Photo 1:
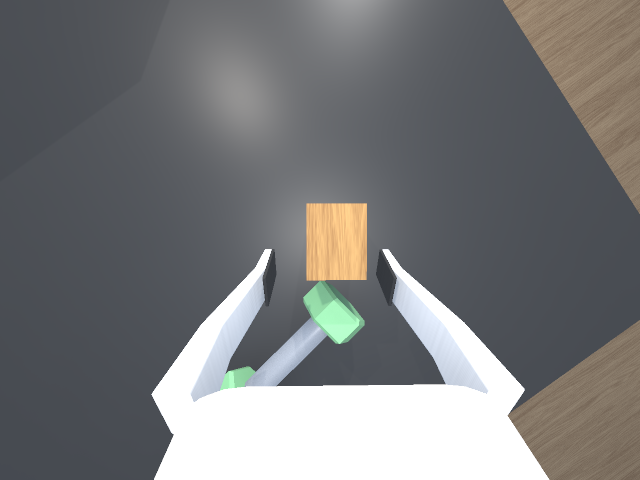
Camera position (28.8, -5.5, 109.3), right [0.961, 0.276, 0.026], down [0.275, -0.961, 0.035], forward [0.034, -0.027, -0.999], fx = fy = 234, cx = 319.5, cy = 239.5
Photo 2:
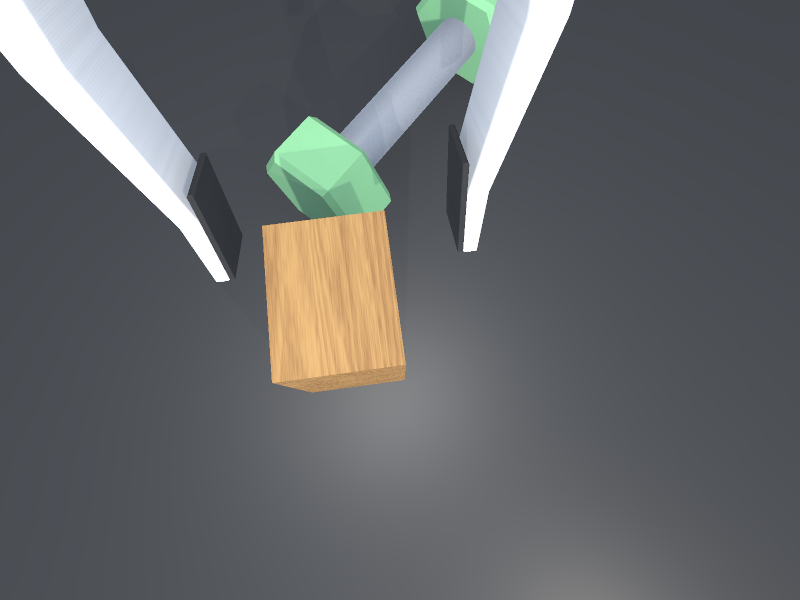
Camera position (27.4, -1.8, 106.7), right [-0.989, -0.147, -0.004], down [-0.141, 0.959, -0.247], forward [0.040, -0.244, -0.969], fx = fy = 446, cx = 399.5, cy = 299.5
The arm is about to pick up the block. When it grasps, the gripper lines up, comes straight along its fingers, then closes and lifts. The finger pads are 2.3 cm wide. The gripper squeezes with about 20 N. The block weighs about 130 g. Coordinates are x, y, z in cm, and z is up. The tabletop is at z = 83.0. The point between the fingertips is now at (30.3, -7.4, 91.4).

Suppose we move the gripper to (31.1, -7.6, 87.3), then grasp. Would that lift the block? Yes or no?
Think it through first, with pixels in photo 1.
Open fingertips: (290, 259) and (373, 260)
Their height above the table: 4.3 cm
Way in: clear.
The fingers overlap it by 3.4 cm from their tips.
Width at the pads: 4.8 cm
Once gripped, the pads press on it head-on.
Weight: about 130 g
Center of mass: (333, 240)
The pads can hold that.
Answer: Yes
